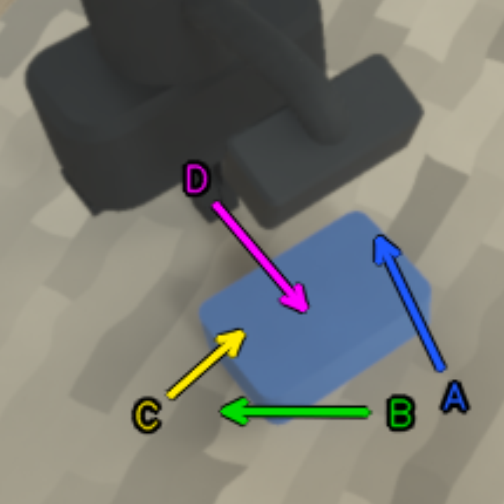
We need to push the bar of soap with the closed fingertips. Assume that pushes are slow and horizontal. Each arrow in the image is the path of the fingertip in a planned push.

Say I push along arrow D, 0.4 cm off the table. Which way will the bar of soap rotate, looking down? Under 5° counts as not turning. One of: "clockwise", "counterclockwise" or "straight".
straight
